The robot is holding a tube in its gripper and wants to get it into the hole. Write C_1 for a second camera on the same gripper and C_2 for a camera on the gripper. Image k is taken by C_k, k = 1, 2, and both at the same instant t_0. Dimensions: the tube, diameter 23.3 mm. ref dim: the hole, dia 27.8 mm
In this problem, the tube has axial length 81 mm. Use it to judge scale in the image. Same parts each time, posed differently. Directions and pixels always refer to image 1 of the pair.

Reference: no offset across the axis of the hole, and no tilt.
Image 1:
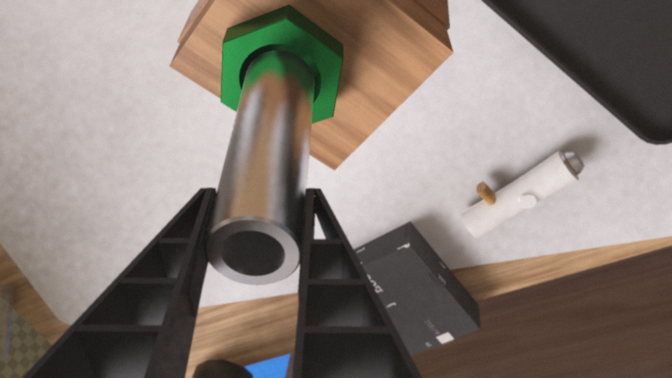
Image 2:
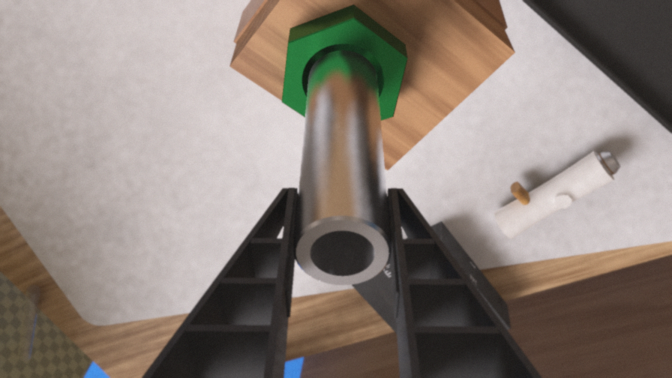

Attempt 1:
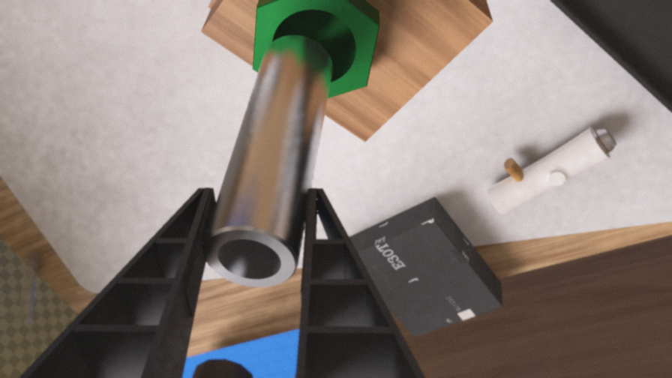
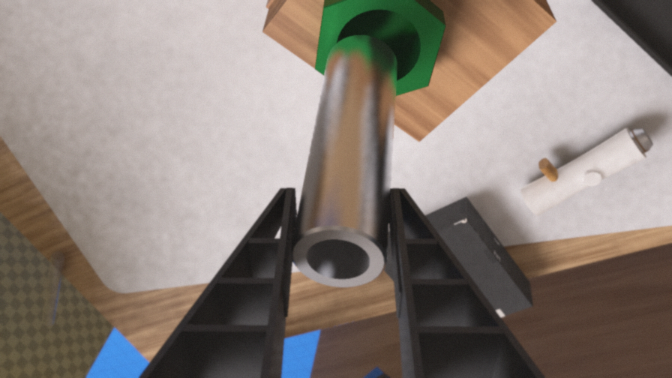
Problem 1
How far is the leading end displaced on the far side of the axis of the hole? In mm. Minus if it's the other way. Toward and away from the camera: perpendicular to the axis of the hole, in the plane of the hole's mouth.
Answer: +5.0

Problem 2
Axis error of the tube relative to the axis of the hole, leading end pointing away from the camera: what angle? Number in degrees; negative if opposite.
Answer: -4
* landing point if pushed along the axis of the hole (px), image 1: (298, 59)
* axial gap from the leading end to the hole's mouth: 4.0 mm

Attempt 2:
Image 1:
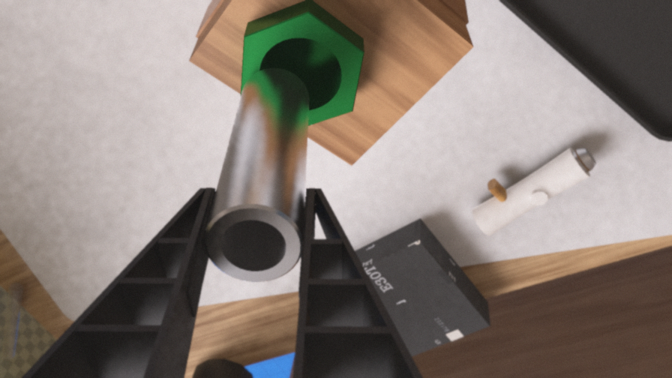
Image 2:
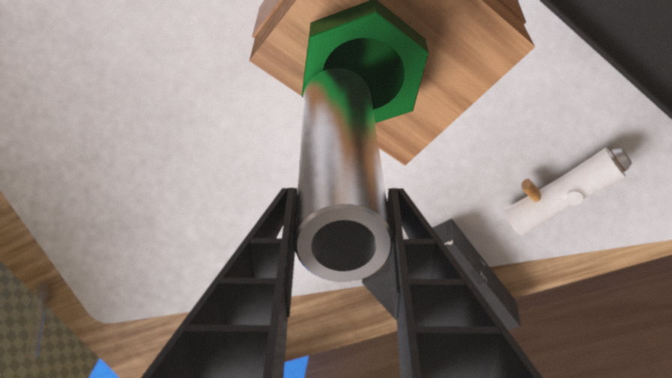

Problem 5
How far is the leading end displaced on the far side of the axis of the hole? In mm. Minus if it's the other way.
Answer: +9.7

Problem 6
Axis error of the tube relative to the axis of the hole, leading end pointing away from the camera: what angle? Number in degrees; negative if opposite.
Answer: +7
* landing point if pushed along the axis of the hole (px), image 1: (275, 97)
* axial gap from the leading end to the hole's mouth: 1.8 mm

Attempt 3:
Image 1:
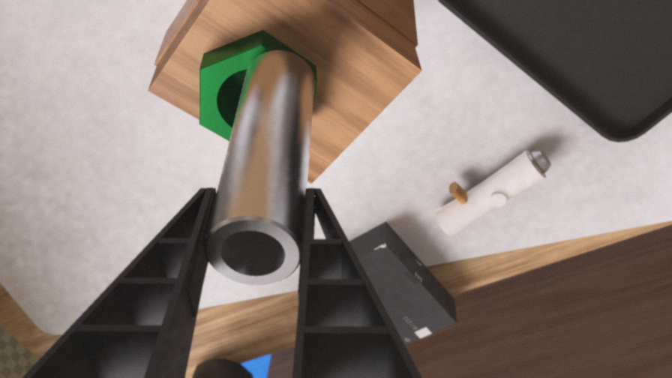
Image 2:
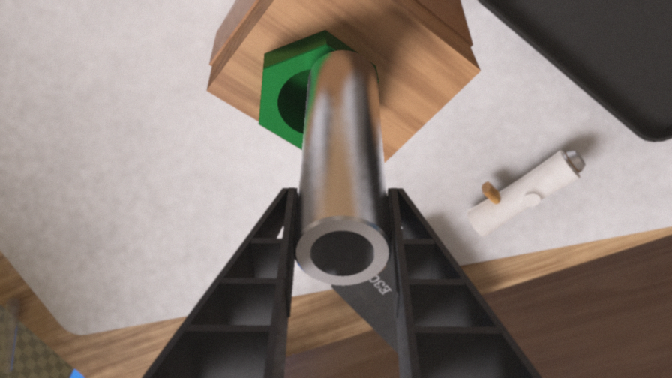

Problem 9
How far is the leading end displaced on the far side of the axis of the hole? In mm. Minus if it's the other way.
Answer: -10.9

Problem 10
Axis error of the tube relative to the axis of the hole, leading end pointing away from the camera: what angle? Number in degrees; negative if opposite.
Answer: +1
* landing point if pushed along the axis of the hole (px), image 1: (280, 78)
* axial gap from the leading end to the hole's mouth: 2.2 mm
